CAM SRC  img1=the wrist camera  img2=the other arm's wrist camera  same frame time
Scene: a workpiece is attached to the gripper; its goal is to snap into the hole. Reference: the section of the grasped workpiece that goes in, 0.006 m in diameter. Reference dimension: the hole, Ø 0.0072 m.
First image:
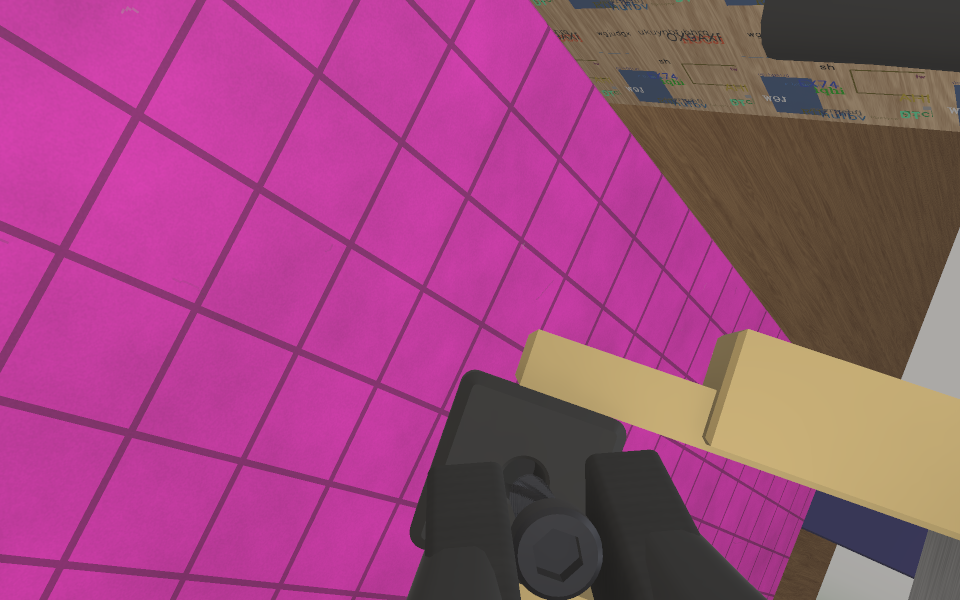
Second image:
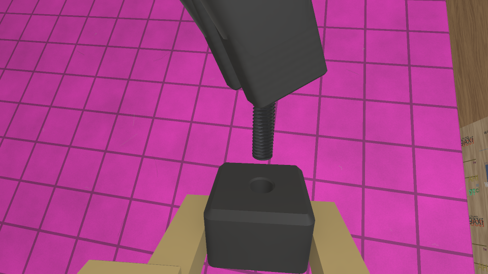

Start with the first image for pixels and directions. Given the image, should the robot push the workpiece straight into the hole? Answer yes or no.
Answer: Yes. It's lined up and straight, so push it straight in.

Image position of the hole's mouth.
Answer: (523, 482)

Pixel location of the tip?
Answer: (529, 495)

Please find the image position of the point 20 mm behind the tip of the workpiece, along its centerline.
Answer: (544, 527)

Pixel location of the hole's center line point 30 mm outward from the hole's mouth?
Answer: (544, 526)

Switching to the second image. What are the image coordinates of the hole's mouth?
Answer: (261, 184)

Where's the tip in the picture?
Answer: (262, 155)

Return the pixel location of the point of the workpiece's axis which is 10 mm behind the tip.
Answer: (263, 123)

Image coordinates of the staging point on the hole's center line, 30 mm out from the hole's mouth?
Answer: (265, 86)

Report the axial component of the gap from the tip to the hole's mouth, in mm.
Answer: 10

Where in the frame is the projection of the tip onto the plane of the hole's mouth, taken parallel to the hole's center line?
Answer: (261, 184)

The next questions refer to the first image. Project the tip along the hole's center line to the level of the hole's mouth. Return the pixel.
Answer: (523, 483)

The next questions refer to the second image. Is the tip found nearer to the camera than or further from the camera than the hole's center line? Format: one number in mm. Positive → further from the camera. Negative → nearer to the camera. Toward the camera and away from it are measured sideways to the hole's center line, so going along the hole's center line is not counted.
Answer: 0
